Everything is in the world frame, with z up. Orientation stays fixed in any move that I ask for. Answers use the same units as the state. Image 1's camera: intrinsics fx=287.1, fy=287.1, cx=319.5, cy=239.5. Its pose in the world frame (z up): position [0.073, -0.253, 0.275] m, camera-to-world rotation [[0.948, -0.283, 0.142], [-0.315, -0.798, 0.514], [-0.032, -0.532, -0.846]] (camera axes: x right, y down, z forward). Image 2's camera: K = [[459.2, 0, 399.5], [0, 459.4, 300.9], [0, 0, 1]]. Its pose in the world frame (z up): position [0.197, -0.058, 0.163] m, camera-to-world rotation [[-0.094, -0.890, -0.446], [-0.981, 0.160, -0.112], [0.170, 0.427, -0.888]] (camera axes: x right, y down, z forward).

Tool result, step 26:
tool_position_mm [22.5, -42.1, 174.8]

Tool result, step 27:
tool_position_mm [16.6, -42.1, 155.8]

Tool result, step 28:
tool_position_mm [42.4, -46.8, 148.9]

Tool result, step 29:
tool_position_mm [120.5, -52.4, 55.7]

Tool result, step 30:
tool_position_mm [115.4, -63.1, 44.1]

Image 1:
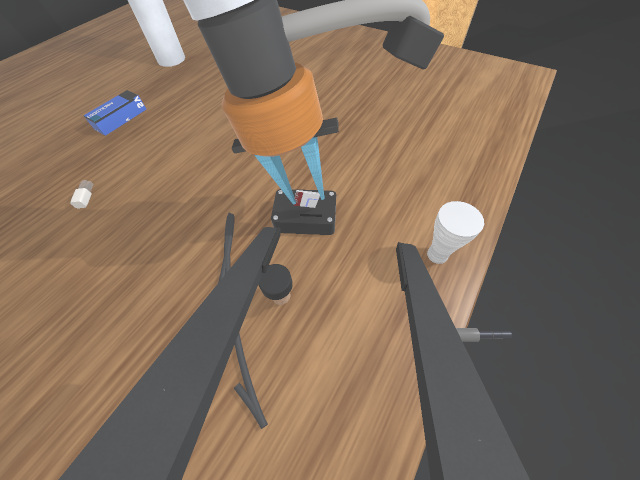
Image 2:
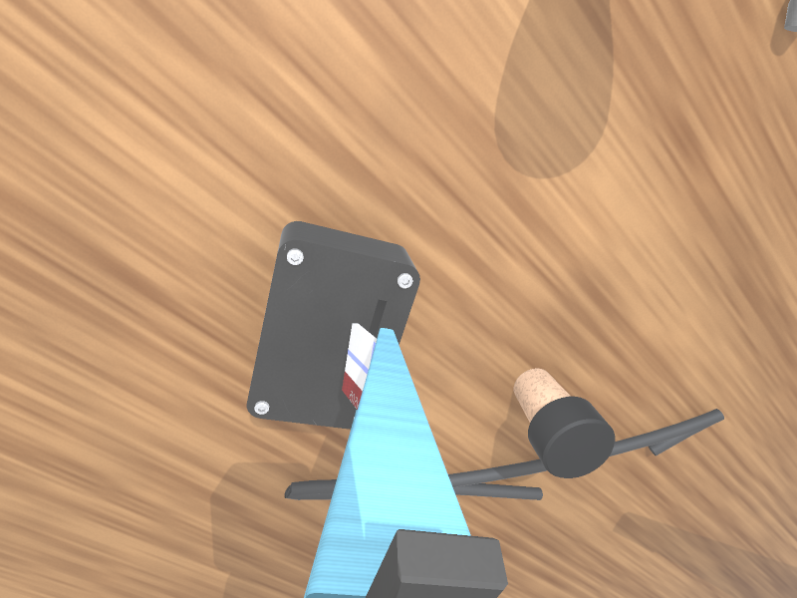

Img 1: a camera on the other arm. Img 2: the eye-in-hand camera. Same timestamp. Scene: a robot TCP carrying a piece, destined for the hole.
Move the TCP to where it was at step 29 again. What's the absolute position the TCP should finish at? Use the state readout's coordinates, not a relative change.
[120.5, -52.4, 55.7]
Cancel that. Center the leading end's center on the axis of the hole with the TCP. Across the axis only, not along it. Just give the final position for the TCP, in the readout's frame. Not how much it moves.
[119.5, -72.5, 44.1]
